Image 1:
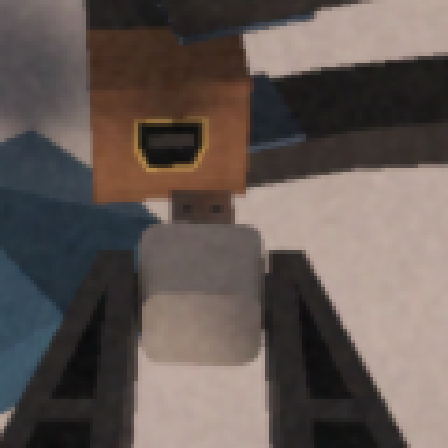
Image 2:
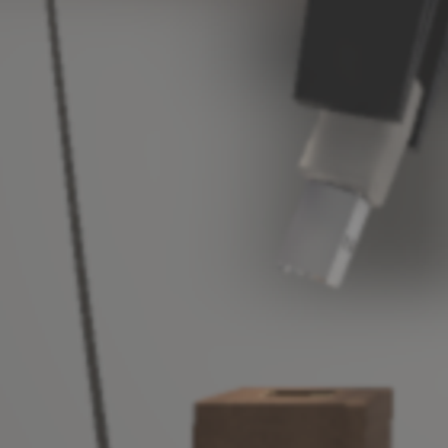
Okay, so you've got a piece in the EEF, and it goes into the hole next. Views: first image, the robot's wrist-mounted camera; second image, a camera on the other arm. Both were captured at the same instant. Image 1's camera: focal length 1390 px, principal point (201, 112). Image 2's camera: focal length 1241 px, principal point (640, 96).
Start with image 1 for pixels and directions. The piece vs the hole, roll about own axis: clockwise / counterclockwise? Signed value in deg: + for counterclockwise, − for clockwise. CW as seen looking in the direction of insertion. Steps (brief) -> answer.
Across its leading end, its midline runs from (170, 215) to (232, 216)
Matched to the hole, that would run from (170, 216) to (232, 216)
So it's rolled about 1° clockwise
Answer: -1
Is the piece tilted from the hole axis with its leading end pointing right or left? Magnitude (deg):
4° right
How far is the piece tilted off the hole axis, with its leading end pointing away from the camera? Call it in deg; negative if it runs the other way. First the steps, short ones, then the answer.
Leading end at (201, 216)
20 mm back along its center line: (201, 289)
If it were straight, that would be at (217, 332)
The difference has a component of 37.8 px closer to the camera
At about 5.91 px/mm, that's 37.8 / 5.91 = 6.4 mm
Its back end leans asin(6.4 / 20) = 19° that way, so its leading end points farther from the camera
Answer: 19
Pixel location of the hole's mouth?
(170, 144)
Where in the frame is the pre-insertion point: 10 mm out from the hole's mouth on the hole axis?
(176, 193)
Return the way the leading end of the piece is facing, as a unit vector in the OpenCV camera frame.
[0.00, -0.35, 0.94]
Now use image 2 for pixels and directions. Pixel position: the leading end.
(305, 276)
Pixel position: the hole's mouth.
(300, 393)
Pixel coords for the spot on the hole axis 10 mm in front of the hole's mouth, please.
(304, 315)
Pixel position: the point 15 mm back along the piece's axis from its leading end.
(348, 169)
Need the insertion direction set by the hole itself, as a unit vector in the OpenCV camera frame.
[-0.01, 0.99, -0.15]
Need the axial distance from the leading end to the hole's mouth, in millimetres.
15.1
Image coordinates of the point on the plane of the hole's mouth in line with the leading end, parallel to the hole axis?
(300, 394)
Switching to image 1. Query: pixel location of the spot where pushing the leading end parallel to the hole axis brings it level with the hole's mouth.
(191, 140)
